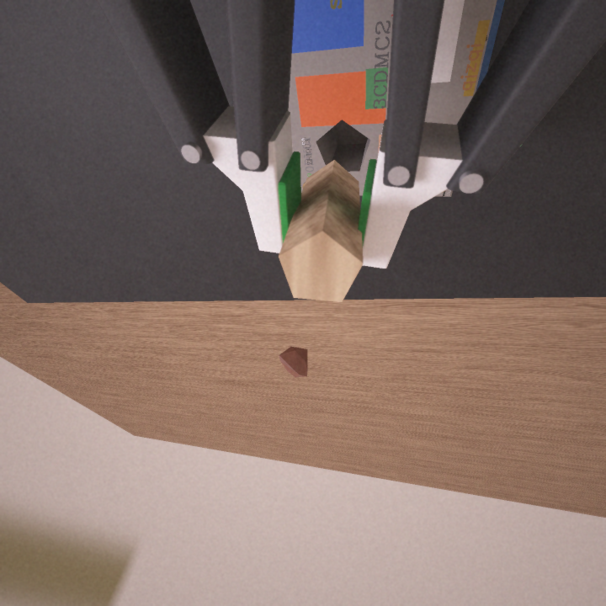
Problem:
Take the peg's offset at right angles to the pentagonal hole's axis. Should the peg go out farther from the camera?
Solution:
No

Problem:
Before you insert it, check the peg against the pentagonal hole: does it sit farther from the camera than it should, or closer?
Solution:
Farther

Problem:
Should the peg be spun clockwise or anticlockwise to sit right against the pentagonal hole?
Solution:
anticlockwise

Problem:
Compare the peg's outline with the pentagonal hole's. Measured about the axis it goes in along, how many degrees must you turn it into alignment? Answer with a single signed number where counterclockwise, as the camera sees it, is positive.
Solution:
+7 degrees

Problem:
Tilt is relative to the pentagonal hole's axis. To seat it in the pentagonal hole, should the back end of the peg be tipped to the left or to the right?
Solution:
left

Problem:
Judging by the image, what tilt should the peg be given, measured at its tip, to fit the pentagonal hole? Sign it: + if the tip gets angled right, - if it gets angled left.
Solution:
3°

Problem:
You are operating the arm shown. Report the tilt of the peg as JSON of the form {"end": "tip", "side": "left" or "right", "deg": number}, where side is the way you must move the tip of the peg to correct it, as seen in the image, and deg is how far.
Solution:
{"end": "tip", "side": "right", "deg": 3}

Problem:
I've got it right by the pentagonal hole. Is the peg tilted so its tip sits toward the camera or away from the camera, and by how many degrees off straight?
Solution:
Tip away from the camera, 15°

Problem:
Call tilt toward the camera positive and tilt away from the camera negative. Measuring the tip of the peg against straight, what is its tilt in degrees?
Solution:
-15°
